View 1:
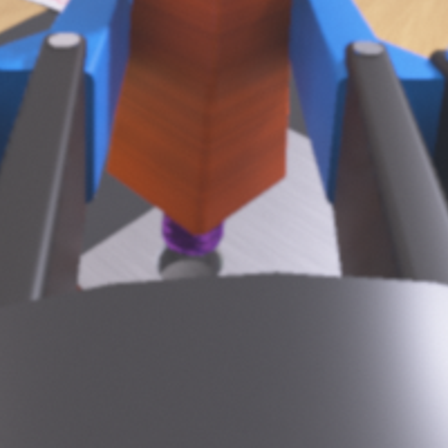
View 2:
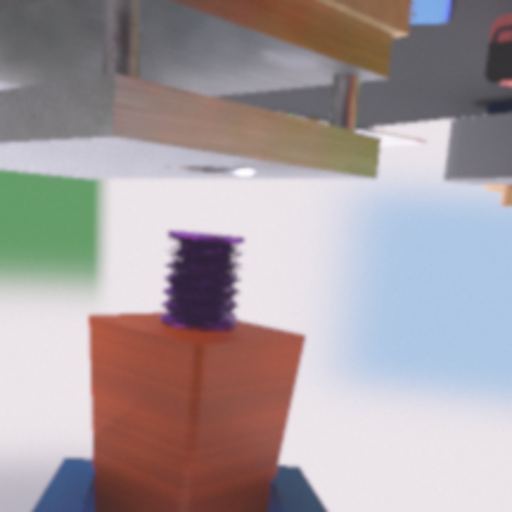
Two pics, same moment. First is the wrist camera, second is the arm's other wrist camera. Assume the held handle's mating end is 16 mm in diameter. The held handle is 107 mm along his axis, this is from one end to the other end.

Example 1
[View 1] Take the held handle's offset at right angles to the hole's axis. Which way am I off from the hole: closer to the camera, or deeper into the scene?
Closer to the camera.
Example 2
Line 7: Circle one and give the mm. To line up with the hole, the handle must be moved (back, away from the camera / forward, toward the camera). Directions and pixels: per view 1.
Back, away from the camera, 4 mm
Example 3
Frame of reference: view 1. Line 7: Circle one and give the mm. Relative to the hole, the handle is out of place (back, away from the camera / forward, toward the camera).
Forward, toward the camera, 4 mm
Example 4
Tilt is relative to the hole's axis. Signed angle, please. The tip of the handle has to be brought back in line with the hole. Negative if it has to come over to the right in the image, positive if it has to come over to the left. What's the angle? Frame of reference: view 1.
-2°
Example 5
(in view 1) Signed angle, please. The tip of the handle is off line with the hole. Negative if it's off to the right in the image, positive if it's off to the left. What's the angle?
2°
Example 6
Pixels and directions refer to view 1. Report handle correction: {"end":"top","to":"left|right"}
{"end":"top","to":"left"}
